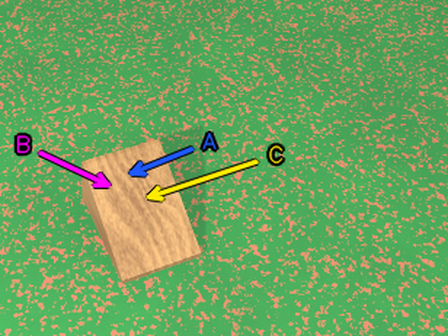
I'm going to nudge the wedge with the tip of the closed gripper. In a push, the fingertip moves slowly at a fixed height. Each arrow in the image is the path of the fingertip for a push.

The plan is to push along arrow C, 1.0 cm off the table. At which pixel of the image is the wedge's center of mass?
[134, 203]

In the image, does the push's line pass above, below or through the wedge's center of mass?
Through it

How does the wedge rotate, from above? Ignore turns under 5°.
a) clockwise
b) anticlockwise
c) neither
c
